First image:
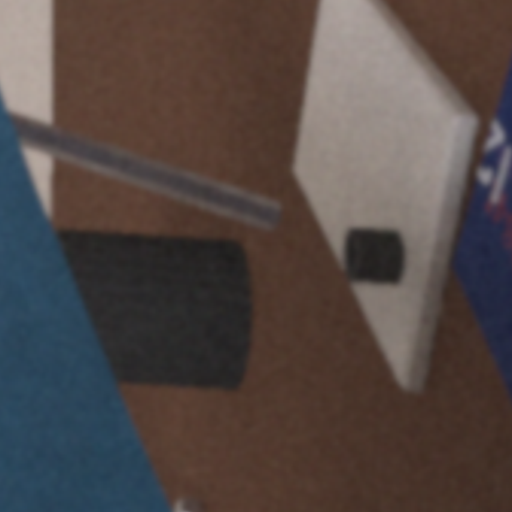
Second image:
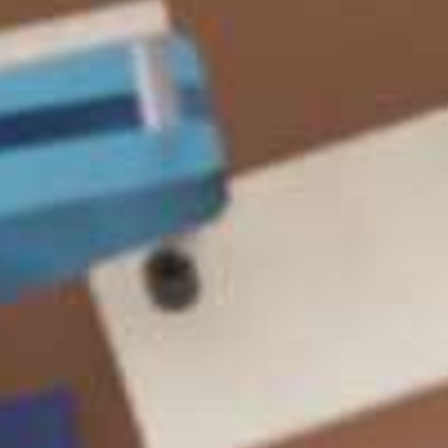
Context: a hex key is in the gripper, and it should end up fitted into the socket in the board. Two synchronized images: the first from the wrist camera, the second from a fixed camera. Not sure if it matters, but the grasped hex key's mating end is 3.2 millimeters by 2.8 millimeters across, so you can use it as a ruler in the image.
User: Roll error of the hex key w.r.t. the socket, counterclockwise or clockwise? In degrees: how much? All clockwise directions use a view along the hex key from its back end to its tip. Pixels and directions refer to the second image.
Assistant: Hard to tell from this view: somewhere between 34 deg clockwise and 1 deg counterclockwise. I'd look again from closer, or from another side.

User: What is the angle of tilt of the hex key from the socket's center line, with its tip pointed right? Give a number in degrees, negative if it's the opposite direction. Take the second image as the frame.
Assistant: -1

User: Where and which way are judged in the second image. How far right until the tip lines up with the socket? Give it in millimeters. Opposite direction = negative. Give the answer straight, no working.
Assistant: -2.5

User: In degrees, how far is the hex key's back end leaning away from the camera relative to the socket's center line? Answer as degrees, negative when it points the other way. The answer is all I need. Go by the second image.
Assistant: -16

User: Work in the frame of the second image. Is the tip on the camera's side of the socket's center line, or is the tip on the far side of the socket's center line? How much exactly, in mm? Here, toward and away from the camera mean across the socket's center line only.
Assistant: 2.5 mm to the camera's side

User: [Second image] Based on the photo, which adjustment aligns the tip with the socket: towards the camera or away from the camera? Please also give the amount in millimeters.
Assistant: 2.5 mm away

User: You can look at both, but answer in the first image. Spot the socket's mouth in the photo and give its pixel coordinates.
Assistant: (351, 254)

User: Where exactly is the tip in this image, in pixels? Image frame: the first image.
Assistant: (276, 217)

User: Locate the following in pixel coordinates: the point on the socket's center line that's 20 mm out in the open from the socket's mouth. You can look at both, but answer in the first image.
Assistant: (166, 242)

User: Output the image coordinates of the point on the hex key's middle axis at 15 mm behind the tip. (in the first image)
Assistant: (148, 173)

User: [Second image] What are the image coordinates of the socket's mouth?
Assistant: (168, 267)

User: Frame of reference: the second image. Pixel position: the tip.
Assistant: (186, 242)

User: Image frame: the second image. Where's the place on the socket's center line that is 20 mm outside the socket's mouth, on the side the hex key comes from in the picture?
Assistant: (141, 169)

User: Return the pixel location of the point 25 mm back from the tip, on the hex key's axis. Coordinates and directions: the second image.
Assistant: (174, 175)

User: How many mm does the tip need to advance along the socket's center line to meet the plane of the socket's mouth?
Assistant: 8.0 mm

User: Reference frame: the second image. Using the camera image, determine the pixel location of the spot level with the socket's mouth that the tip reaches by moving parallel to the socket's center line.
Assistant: (196, 280)

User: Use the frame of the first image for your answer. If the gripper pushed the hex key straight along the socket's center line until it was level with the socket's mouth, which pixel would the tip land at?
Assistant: (349, 222)
